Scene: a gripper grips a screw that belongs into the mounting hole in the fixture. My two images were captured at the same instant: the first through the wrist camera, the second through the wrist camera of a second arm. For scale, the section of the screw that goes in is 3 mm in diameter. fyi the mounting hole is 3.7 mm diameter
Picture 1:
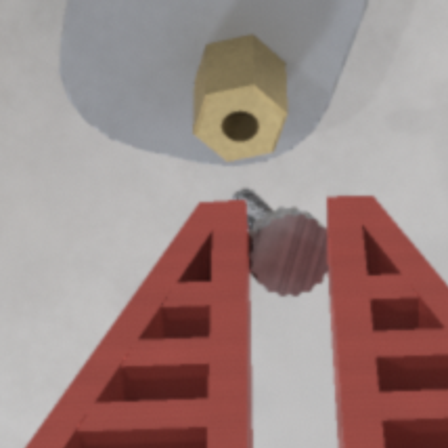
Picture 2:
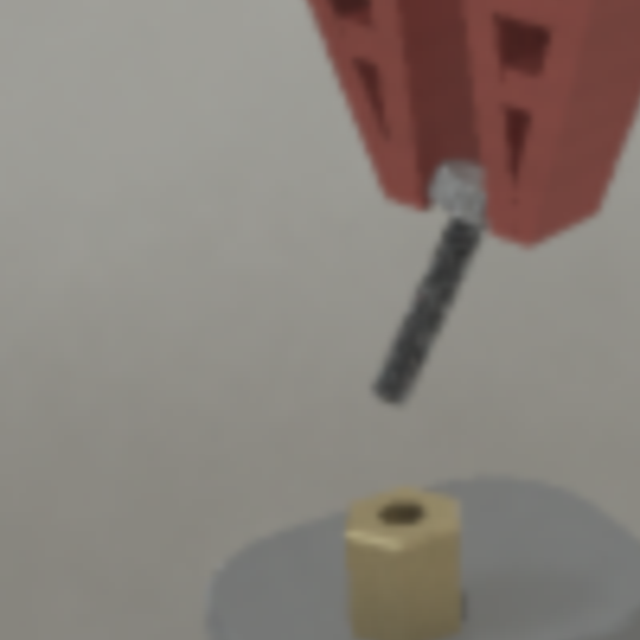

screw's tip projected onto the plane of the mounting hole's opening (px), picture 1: (244, 136)
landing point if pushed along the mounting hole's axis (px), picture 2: (394, 521)
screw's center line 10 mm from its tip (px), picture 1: (269, 231)
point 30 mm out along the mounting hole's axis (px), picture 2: (383, 143)
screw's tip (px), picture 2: (388, 397)
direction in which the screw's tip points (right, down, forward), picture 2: [-0.42, 0.89, 0.18]
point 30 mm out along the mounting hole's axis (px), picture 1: (241, 340)
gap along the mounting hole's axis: 10.3 mm
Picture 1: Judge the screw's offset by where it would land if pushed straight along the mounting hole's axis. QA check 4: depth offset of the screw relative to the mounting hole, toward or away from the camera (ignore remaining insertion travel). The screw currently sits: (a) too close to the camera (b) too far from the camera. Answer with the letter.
b
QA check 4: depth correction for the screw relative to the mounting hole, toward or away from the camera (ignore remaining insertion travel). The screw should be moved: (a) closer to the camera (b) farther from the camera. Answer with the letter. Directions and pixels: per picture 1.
a
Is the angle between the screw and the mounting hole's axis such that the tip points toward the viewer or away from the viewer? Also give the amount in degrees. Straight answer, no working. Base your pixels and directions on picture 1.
24° away
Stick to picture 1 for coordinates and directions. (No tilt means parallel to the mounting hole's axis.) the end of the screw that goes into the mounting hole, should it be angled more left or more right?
right
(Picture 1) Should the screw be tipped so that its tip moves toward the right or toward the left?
Its tip should move toward the right.
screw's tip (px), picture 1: (244, 203)
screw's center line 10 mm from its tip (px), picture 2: (443, 277)
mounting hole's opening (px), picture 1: (240, 126)
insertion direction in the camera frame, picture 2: [0.01, 0.93, 0.37]
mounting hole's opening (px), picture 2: (402, 513)
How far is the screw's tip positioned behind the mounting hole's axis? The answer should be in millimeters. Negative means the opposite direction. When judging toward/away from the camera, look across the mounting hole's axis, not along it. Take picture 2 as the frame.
-1.1
